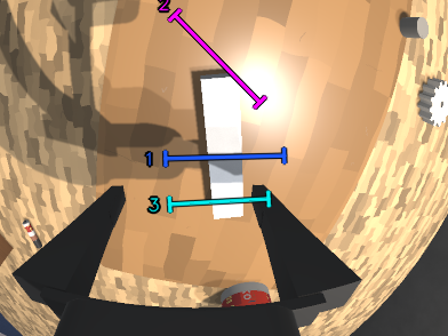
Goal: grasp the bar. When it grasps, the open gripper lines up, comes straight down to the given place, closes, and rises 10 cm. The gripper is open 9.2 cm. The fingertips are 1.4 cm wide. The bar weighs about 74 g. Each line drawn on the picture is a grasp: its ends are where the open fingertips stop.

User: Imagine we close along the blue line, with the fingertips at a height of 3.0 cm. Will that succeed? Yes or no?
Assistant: No
